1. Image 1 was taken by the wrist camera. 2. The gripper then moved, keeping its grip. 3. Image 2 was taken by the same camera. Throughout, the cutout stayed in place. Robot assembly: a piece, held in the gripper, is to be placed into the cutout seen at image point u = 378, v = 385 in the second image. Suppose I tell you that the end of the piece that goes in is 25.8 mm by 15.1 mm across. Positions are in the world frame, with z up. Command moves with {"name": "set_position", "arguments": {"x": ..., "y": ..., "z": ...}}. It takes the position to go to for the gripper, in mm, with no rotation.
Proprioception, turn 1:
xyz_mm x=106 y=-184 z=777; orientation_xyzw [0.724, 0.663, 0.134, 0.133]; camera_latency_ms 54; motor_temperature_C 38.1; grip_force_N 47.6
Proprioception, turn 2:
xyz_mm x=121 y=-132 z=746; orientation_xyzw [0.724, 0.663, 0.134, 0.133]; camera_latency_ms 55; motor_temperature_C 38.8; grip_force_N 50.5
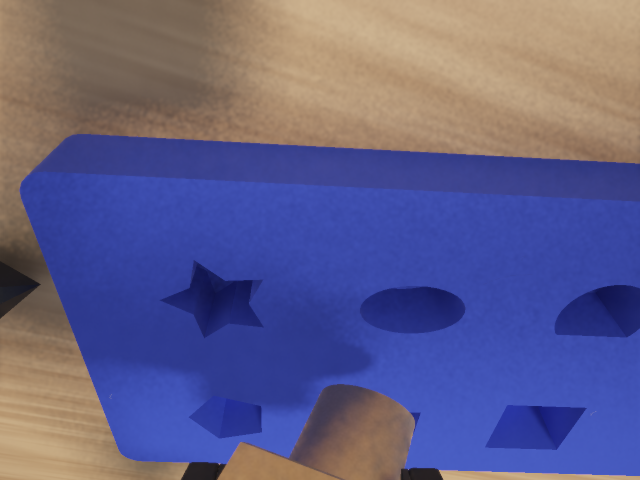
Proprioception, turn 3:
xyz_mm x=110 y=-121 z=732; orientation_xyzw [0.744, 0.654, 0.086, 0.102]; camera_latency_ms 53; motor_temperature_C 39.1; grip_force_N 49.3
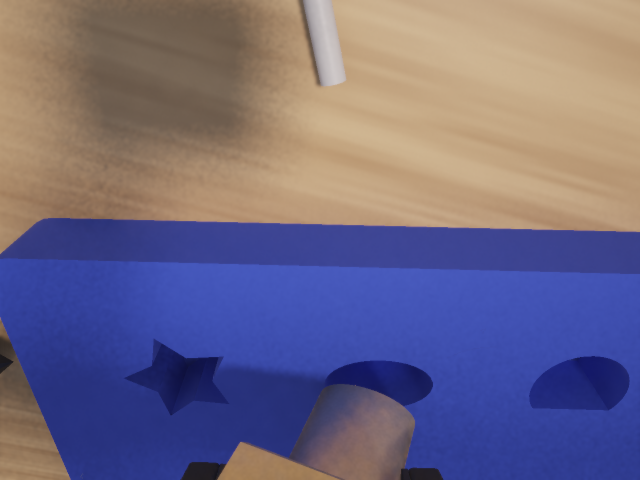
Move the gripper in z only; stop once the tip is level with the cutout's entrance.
{"name": "set_position", "arguments": {"x": 110, "y": -121, "z": 726}}

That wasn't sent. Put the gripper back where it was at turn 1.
{"name": "set_position", "arguments": {"x": 106, "y": -184, "z": 777}}

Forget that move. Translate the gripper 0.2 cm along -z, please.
{"name": "set_position", "arguments": {"x": 110, "y": -121, "z": 730}}
